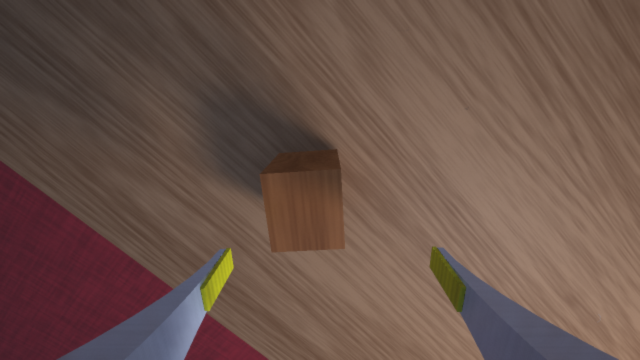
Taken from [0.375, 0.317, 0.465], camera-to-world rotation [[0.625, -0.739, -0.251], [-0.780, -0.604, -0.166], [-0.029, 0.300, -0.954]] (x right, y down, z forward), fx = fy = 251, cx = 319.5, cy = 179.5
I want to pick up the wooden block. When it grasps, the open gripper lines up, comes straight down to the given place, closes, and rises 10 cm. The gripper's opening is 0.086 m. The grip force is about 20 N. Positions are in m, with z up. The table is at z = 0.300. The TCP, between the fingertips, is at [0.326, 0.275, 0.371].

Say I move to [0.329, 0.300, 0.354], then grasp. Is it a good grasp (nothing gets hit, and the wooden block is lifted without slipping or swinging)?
No.

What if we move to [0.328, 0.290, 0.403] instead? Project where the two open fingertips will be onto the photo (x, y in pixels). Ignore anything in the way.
[158, 286] and [443, 286]

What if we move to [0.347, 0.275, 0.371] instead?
[259, 224] and [468, 222]

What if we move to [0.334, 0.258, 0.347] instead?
[285, 238] and [449, 237]

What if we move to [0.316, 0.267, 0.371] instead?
[235, 280] and [427, 280]

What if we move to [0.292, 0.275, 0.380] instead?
[183, 320] and [380, 321]

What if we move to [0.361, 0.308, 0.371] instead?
[209, 149] and [437, 145]
